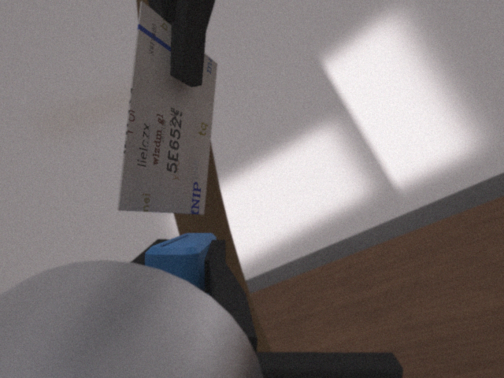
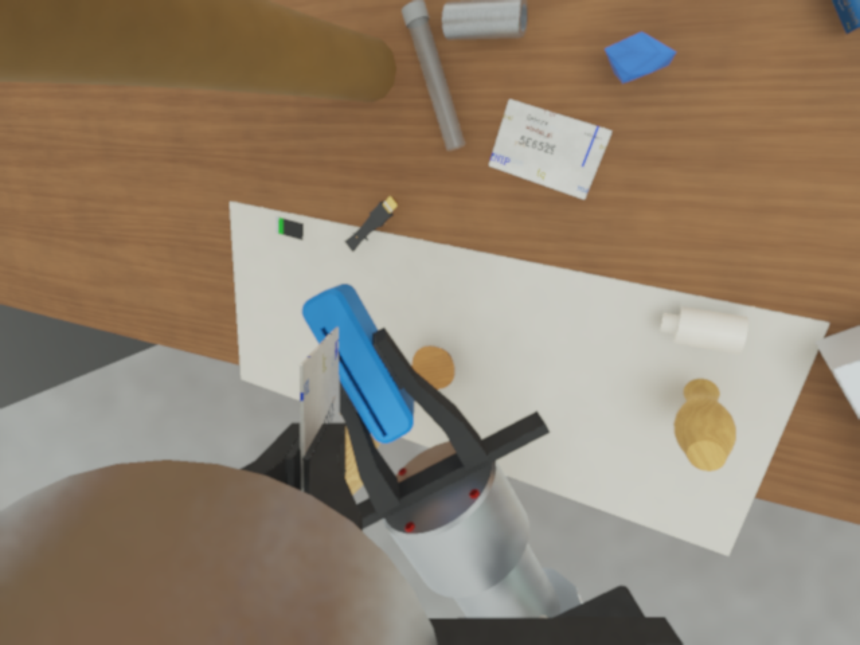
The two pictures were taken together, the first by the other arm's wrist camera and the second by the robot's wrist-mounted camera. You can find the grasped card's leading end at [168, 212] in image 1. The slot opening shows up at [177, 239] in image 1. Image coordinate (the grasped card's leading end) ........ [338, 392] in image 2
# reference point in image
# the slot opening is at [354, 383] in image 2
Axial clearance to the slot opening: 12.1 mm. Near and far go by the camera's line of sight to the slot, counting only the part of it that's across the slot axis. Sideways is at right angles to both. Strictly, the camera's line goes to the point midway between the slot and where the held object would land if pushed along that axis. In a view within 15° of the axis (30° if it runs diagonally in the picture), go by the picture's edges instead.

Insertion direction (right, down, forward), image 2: [-0.02, -0.13, 0.99]

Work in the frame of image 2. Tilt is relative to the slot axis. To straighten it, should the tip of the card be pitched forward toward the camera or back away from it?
The tip should be pitched forward toward the camera.

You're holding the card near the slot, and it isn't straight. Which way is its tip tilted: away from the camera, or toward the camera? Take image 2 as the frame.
away

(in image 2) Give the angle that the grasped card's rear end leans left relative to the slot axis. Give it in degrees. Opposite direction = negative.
-2

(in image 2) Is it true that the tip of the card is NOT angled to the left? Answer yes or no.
no
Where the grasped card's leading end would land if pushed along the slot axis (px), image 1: [167, 239]

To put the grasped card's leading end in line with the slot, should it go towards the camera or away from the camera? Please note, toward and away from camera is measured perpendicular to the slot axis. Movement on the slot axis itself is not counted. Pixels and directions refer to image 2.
Towards
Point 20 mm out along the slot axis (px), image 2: [348, 395]

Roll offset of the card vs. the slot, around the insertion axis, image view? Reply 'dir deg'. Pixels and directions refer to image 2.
cw 29
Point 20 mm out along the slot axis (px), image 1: [178, 195]
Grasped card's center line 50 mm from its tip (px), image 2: [322, 429]
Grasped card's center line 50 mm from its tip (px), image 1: [178, 108]
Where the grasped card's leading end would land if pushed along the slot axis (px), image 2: [342, 384]

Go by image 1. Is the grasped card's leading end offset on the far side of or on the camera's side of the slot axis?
Far side

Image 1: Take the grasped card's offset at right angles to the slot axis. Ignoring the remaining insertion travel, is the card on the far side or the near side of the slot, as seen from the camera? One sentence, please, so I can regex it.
It is on the far side.
